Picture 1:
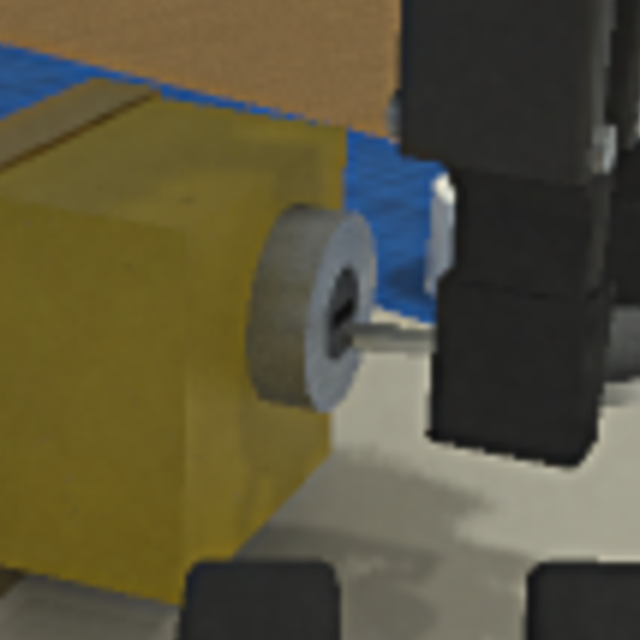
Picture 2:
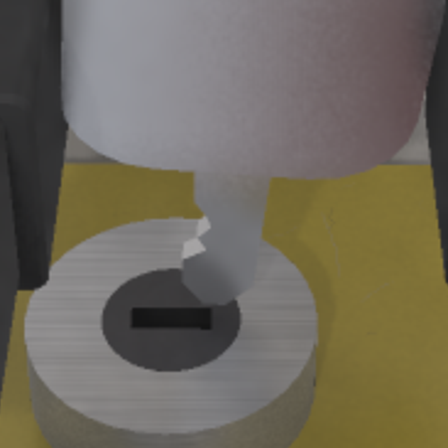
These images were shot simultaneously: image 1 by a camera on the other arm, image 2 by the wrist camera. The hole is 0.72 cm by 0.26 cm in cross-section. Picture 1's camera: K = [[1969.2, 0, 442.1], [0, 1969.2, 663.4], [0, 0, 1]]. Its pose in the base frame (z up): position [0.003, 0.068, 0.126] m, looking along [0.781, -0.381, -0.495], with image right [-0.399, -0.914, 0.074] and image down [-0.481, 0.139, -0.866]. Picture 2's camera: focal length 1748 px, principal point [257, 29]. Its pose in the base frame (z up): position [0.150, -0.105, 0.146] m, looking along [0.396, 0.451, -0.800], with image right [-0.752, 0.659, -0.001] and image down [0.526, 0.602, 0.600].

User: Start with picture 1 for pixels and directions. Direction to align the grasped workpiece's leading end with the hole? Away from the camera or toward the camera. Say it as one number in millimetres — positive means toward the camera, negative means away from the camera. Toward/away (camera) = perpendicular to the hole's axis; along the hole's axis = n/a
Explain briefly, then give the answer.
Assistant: Picture 1: tip at [343, 334], hole at [341, 314]
Picture 2: tip at [213, 295], hole at [171, 318]
Let g be the gap along the axis, d the offset away from picture 1's camera, and s the offset downward in picture 1
s ≈ 2.4 mm
In picture 1 it looks 0.7 mm out along the axis: 0.95 g + 0.31 d = 0.7
In picture 2 it looks 3.8 mm across the axis (right is positive): -0.91 d + 0.42 s = 3.8
Solving: g = 1.7 mm, d = -3.1 mm
Answer: -3.1
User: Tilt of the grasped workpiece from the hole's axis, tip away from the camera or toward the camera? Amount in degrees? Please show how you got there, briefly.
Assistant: If it were straight, the grasped workpiece would be seen about 72° from end-on
It's seen about 64° from end-on
Its back end leans 72 - 64 = 8° toward the camera, so its tip points away from the camera
Answer: 8° away
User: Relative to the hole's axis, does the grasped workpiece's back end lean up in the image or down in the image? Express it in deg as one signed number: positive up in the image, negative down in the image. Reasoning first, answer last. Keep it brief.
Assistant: Tip at [343, 334]
30 mm back along its center line: [563, 351]
If it were straight, that would be at [568, 376]
The difference has a component of 23.7 px up in the image
At about 8.17 px/mm, that's 23.7 / 8.17 = 2.9 mm
Its back end leans asin(2.9 / 30) = 6° that way, so its tip points down in the image
Answer: 6
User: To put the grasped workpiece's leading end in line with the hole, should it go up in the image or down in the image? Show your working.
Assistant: Tip at [343, 334], hole at [341, 314]
Gap along the axis ≈ 1.7 mm
Pushed straight in, it lands at [331, 331]
Its miss has a component of 18.9 px down in the image
Scale that way ≈ 7.82 px/mm
Offset = 18.9 / 7.82 = 2.4 mm
Answer: up
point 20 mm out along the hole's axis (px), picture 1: [488, 341]
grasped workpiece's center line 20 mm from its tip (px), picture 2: [233, 147]
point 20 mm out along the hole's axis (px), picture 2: [165, 147]
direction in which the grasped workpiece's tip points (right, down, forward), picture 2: [-0.10, 0.70, 0.70]
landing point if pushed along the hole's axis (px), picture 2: [214, 309]
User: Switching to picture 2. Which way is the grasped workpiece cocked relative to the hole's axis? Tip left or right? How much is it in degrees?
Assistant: 5° left
